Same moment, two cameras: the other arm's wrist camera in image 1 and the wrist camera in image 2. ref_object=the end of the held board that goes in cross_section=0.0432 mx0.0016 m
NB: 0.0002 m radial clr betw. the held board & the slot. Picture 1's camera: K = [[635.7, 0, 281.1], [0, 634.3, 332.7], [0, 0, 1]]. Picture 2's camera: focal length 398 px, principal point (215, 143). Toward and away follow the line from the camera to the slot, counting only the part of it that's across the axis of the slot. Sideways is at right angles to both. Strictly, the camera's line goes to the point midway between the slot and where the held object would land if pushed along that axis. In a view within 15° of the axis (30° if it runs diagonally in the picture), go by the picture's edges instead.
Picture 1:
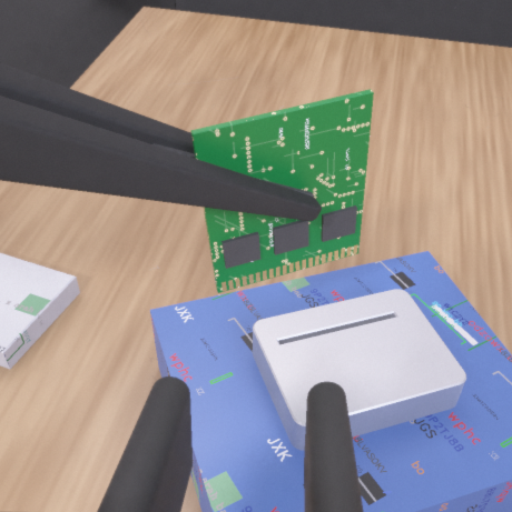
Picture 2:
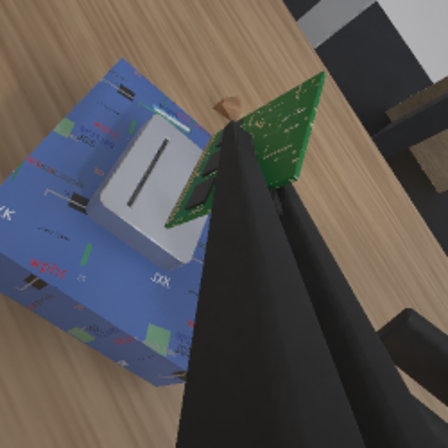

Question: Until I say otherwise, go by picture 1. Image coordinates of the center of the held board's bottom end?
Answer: (289, 271)

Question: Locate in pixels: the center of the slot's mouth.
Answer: (338, 327)

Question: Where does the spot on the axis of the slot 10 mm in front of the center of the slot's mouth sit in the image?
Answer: (341, 306)

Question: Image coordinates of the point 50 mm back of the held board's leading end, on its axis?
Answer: (284, 119)

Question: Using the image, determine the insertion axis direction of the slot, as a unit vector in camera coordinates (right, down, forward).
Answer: [-0.04, 0.69, 0.73]

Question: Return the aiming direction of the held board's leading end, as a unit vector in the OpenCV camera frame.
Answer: [0.03, 0.62, 0.79]

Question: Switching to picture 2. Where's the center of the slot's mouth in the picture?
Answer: (150, 169)

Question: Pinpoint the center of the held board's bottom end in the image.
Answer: (191, 178)

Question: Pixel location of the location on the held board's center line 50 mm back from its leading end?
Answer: (305, 121)

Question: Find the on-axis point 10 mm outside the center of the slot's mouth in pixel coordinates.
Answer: (162, 159)

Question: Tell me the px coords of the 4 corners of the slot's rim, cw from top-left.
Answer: (166, 137), (169, 139), (131, 206), (127, 203)

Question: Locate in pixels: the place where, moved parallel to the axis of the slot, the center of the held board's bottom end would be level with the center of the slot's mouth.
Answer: (139, 213)

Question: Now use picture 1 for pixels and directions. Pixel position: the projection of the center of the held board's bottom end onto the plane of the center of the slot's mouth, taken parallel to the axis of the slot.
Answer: (283, 353)

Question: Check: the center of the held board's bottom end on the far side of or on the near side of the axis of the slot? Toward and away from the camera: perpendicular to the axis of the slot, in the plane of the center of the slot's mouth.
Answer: near side

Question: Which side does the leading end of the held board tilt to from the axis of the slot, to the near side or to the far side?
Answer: far side

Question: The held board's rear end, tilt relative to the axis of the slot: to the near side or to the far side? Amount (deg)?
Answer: near side, 6°

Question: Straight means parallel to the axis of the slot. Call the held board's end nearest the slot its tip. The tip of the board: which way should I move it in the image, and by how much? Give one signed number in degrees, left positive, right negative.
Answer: 3°

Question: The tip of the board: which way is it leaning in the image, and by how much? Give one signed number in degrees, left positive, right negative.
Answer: -3°

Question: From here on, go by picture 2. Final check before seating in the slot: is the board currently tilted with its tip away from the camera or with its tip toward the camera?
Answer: It is tilted with its tip 4° away from the camera.
